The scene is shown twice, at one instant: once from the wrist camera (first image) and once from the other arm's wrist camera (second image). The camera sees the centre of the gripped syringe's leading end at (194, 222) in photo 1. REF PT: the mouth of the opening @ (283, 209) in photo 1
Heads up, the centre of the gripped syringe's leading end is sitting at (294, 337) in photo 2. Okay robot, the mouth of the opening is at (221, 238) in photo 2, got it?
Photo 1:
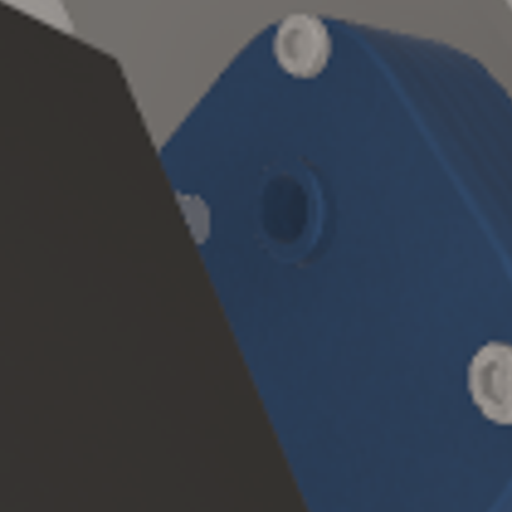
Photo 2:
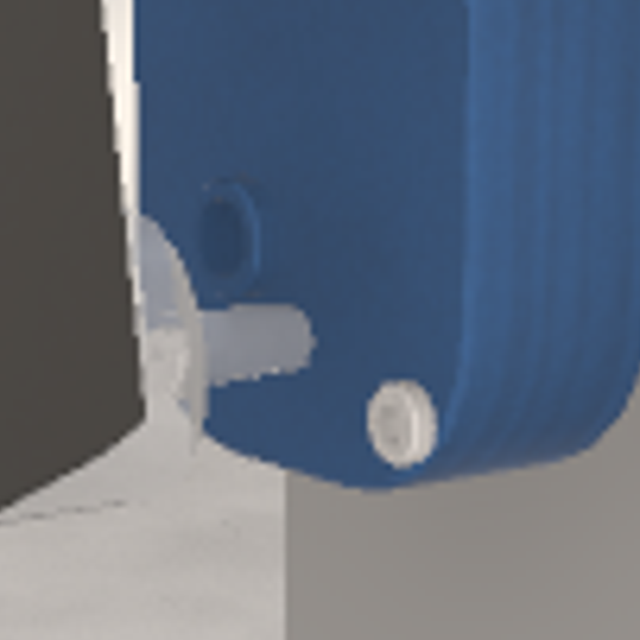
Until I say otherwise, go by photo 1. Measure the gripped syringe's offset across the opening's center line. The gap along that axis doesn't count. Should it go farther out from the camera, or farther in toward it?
Farther in toward the camera, 10.1 mm.
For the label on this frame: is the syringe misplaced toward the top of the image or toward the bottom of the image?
Bottom
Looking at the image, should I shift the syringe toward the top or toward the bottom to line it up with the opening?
Shift it toward the top of the image.
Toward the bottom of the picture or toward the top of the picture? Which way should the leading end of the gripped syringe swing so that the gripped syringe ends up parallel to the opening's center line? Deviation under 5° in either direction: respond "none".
none
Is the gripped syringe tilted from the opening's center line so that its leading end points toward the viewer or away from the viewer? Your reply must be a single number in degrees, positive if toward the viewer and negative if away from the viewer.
0.0
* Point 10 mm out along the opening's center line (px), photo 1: (194, 195)
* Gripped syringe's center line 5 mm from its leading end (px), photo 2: (228, 344)
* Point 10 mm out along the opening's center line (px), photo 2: (88, 248)
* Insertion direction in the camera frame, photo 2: [0.78, -0.13, 0.62]
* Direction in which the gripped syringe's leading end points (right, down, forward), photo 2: [0.78, -0.13, 0.62]
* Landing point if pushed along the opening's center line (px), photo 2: (298, 337)
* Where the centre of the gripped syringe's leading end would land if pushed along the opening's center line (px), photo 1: (197, 222)
